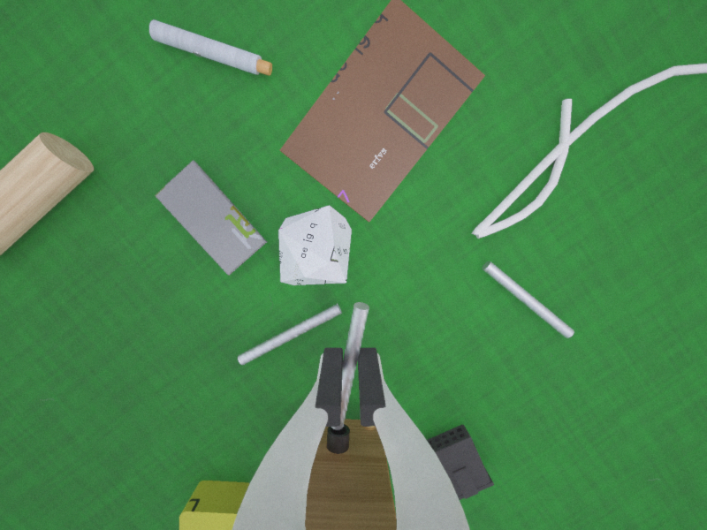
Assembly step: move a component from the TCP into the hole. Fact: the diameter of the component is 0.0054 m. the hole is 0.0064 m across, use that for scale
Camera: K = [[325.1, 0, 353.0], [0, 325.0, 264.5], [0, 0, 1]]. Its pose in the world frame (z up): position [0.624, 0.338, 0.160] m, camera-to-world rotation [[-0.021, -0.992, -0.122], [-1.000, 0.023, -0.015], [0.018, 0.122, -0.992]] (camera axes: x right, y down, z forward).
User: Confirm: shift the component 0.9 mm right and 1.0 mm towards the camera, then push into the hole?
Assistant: No. Tilt the component's back end 7° left and 14° away from the camera, pivoting on its tip. Then make that move, and guide it straight in.
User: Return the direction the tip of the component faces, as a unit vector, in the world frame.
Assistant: [-0.95, 0.19, -0.24]
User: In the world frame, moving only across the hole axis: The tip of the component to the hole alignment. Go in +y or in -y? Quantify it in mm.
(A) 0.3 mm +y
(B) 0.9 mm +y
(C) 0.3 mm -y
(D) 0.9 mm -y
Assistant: D
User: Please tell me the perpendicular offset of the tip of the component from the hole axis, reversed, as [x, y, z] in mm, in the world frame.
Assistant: [-0.1, -0.9, 1.0]
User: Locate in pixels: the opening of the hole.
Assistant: (338, 429)
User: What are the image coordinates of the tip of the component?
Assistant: (336, 424)
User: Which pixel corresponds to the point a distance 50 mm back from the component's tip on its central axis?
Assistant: (358, 320)
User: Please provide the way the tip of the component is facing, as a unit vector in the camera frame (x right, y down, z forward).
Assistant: [-0.17, 0.92, 0.35]
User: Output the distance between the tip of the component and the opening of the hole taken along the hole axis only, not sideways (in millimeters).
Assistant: 1.7 mm
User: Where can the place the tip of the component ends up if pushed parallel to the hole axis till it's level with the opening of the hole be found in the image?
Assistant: (336, 428)
